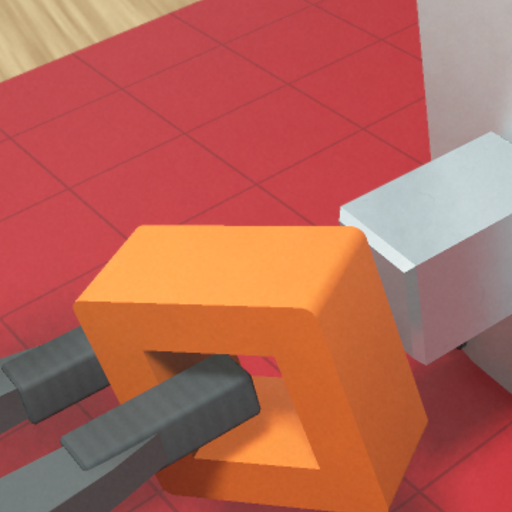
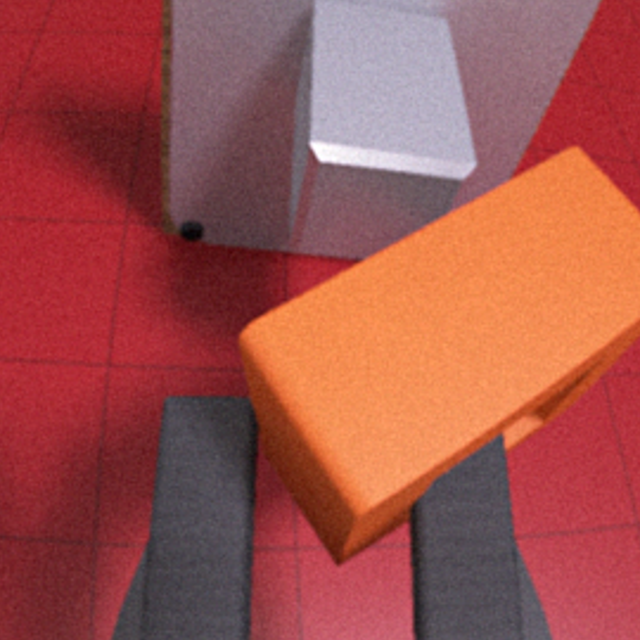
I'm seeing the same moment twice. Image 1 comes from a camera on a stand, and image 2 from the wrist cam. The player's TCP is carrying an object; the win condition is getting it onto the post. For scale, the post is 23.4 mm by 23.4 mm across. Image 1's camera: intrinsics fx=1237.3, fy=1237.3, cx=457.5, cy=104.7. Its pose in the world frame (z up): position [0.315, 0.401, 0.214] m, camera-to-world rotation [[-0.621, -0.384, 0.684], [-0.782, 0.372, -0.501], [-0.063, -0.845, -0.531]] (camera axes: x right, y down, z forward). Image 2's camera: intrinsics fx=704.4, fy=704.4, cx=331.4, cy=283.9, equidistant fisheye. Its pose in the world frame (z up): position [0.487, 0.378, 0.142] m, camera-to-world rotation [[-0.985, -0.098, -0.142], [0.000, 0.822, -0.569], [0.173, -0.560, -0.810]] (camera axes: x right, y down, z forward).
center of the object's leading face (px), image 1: (283, 326)
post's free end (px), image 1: (376, 289)
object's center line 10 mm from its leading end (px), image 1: (258, 367)
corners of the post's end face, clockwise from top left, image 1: (339, 220), (404, 272), (413, 358), (351, 303)
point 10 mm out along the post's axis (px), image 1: (330, 313)
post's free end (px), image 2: (377, 216)
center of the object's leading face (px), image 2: (404, 319)
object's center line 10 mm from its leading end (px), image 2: (450, 381)
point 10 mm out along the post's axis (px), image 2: (380, 271)
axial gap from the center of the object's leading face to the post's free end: 20.3 mm
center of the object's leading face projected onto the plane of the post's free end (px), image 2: (395, 198)
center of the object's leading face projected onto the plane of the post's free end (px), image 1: (379, 275)
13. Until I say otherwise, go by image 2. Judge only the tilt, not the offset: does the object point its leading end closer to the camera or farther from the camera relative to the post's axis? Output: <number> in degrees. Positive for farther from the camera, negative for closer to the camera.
-11
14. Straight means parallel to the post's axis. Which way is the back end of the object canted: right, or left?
It's canted right.
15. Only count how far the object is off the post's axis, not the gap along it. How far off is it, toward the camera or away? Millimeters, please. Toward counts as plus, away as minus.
+3.8 mm
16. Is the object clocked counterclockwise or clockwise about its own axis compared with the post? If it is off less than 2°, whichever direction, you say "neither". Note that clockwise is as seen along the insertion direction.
counterclockwise
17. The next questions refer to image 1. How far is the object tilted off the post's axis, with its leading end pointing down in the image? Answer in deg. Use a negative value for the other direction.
-23
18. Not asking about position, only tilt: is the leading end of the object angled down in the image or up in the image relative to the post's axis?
up
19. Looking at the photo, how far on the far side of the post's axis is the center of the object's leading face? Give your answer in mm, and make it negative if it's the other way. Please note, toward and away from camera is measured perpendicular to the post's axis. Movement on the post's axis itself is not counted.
-4.3
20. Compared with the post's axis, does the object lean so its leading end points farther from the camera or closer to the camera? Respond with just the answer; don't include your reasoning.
farther
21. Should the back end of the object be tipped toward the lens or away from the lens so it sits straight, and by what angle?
Away from the lens, 25°
